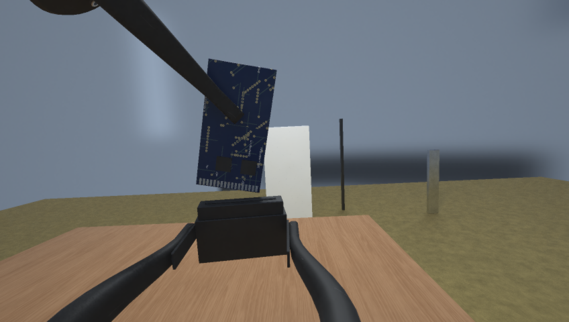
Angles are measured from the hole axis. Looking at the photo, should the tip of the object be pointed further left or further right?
It should be pointed further right.

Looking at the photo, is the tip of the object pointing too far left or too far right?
It's pointing too far left.

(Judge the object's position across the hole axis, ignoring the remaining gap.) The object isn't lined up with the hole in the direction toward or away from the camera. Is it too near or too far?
Too far

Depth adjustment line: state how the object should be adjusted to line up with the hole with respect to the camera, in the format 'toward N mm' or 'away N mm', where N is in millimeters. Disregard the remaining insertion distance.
toward 12.4 mm

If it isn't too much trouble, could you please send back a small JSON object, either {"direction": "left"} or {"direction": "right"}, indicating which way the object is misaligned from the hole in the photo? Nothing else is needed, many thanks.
{"direction": "left"}

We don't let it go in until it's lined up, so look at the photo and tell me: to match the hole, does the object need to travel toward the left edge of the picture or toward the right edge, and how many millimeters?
Toward the right edge, 6.7 mm

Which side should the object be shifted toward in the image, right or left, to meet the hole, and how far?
Right, 6.7 mm
